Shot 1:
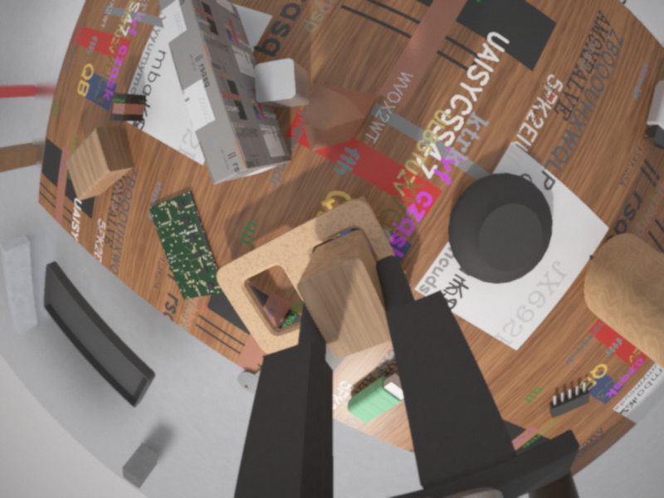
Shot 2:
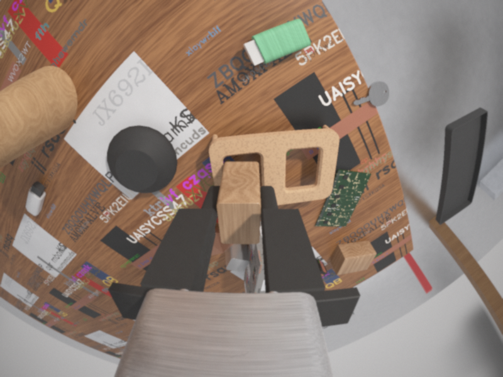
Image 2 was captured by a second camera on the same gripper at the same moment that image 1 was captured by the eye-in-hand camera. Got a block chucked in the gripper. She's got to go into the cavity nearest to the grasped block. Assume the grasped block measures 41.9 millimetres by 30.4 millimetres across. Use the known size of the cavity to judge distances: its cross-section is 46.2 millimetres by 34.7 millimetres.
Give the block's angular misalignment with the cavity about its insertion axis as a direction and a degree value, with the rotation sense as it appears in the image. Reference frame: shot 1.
clockwise 3 deg
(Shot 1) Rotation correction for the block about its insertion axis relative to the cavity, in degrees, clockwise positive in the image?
-3
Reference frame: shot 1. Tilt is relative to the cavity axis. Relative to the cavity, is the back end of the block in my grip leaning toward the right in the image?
Yes
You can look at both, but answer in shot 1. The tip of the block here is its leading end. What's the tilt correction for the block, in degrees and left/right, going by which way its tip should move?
5° right
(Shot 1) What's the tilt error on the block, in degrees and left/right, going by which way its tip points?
5° left
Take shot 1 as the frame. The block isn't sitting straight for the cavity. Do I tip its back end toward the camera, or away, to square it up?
Away
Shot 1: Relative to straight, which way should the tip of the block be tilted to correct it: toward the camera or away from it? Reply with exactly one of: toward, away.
toward
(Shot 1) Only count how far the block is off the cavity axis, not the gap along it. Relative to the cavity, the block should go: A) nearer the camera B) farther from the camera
B
